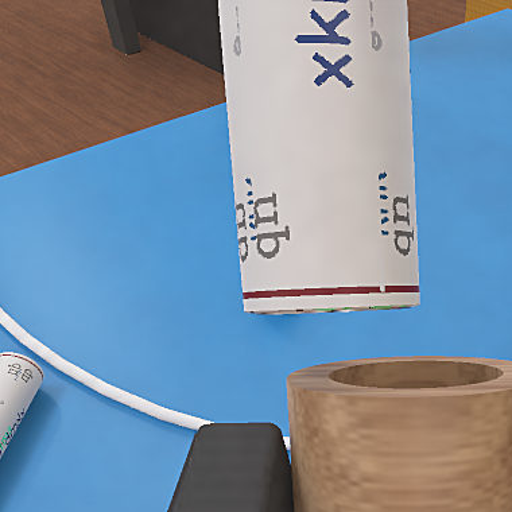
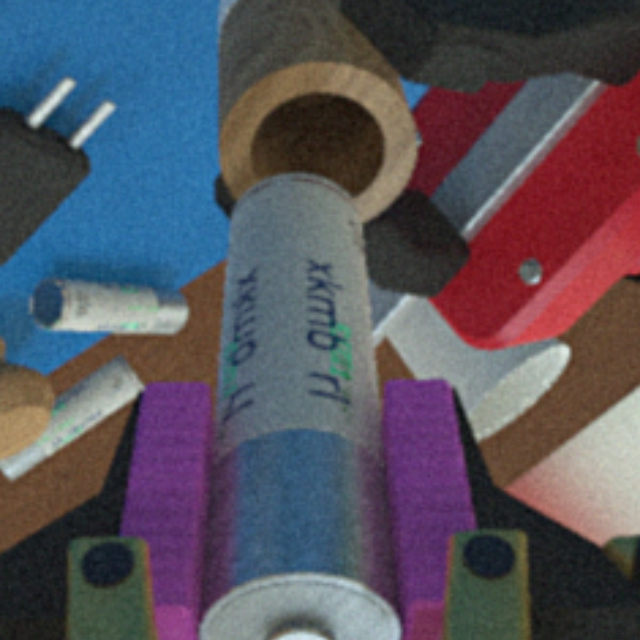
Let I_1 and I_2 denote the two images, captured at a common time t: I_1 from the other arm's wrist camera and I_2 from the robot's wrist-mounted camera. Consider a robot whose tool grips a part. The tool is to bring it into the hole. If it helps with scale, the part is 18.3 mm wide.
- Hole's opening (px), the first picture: x=416, y=372
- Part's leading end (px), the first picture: x=333, y=311
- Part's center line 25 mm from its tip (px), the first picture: x=317, y=58
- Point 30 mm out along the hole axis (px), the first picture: x=410, y=77
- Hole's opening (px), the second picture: x=318, y=153
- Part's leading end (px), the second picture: x=295, y=227
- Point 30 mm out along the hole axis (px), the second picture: x=338, y=283
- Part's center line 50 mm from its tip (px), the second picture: x=298, y=508
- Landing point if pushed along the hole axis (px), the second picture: x=292, y=200
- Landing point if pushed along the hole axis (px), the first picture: x=336, y=375
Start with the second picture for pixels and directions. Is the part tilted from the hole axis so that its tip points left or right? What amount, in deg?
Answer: Right, 3°
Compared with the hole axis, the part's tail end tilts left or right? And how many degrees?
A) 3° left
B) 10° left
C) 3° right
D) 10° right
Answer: A
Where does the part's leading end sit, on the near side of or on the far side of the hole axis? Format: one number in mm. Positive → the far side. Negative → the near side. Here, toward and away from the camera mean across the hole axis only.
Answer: 7.4
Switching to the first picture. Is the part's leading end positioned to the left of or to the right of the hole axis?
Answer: Left
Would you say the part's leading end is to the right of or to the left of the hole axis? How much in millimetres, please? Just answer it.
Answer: Left, 8.6 mm
